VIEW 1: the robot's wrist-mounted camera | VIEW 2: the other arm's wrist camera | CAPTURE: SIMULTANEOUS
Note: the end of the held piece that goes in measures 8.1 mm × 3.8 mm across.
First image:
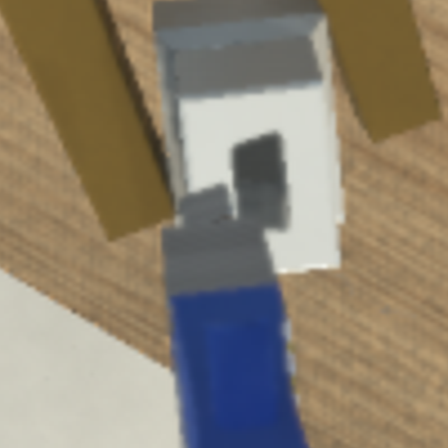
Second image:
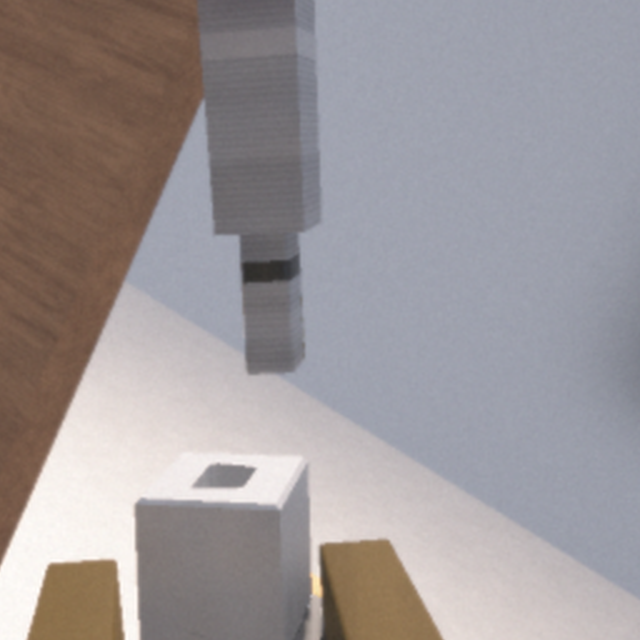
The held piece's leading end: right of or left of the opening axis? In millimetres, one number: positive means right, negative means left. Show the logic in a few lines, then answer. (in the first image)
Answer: Leading end at (207, 232), opening at (260, 183)
Gap along the axis ≈ 9.3 mm
Pushed straight in, it lands at (202, 189)
Its miss has a component of 58.2 px left
Scale that way ≈ 12.62 px/mm
Offset = 58.2 / 12.62 = 4.6 mm
Final answer: -4.6
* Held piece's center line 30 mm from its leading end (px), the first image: (237, 407)
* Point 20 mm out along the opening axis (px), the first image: (278, 282)
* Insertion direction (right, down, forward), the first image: [-0.01, -0.28, 0.96]
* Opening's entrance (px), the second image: (225, 476)
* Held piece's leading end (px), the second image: (277, 366)
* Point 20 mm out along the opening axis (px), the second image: (217, 236)
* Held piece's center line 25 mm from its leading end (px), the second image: (261, 59)
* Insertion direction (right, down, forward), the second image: [0.04, 1.00, 0.04]
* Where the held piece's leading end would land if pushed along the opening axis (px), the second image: (280, 478)
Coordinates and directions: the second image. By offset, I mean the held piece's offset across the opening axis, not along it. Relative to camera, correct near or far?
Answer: Far
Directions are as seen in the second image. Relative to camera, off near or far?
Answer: Near
